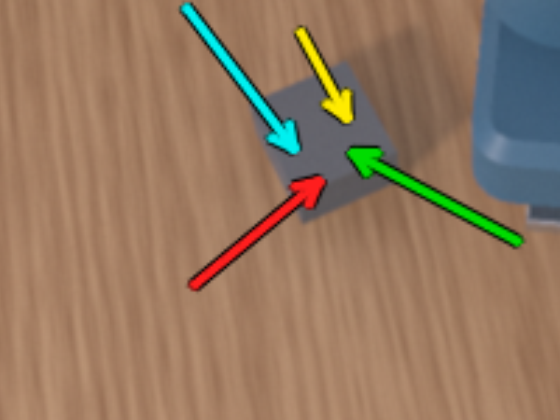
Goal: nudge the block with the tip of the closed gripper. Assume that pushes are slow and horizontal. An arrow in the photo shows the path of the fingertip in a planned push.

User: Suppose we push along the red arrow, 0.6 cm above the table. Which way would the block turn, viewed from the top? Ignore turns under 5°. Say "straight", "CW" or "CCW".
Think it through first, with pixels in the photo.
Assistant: The push goes from [194, 285] to [319, 181].
In the photo, it goes mostly right.
The center of mass is at [324, 142]. Projected to the push's height, it's at [325, 147].
The push's line passes below the center of mass.
Pushing right, below the center of mass, turns it counterclockwise.
Answer: CCW
